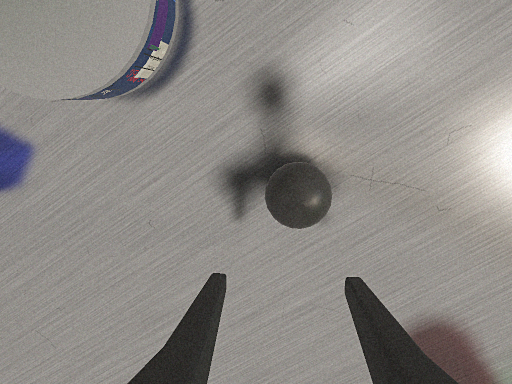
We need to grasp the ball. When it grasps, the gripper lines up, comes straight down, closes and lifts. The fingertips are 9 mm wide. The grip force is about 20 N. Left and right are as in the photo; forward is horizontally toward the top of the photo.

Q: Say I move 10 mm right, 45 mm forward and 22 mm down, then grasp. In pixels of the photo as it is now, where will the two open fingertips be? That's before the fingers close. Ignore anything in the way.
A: (253, 167) and (365, 169)

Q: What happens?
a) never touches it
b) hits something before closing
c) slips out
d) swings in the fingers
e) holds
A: c

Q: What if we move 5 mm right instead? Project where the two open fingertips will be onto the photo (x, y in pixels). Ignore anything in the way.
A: (237, 281) and (356, 285)

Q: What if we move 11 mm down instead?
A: (229, 268) and (339, 271)

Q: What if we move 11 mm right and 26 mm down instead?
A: (255, 254) and (356, 256)
